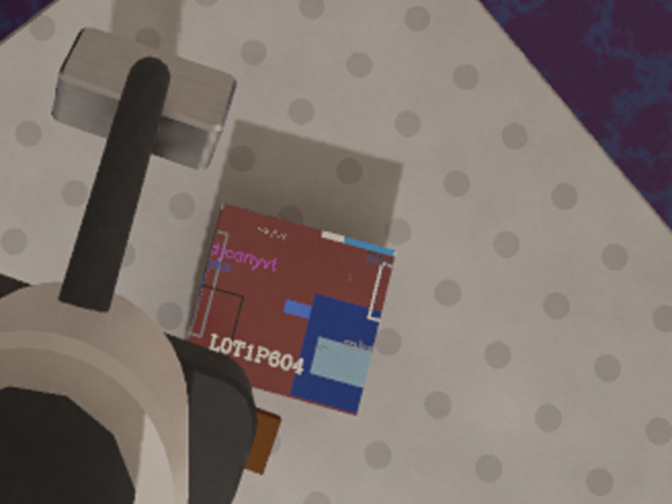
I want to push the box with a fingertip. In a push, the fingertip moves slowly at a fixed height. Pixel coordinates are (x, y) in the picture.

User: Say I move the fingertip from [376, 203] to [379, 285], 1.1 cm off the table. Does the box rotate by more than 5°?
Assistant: Yes
